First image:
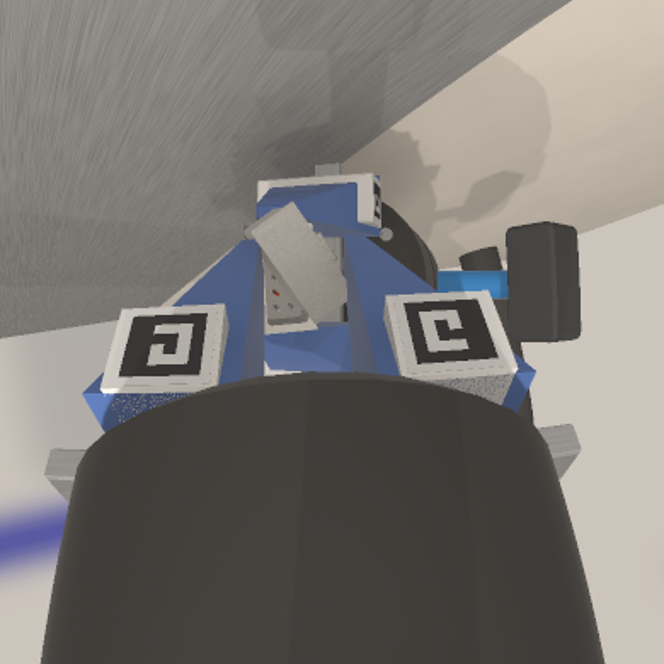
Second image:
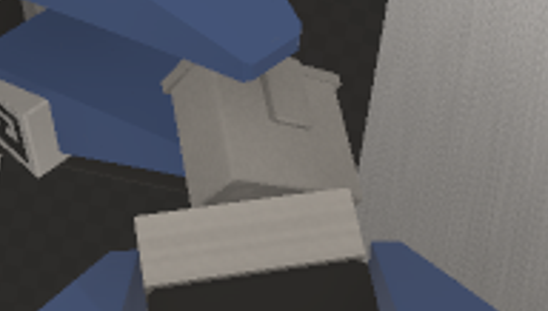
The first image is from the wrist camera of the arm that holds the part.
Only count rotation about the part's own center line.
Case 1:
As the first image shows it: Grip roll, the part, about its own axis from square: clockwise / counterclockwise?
Counterclockwise
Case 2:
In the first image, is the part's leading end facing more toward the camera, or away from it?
Away
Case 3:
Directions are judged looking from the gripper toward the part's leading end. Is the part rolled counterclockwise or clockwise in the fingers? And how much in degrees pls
Counterclockwise, 32 deg
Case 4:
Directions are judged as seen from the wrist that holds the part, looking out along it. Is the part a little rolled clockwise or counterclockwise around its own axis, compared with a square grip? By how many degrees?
Counterclockwise, 32 deg
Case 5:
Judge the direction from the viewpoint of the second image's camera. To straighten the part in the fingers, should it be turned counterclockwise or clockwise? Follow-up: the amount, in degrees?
Counterclockwise, 32 deg
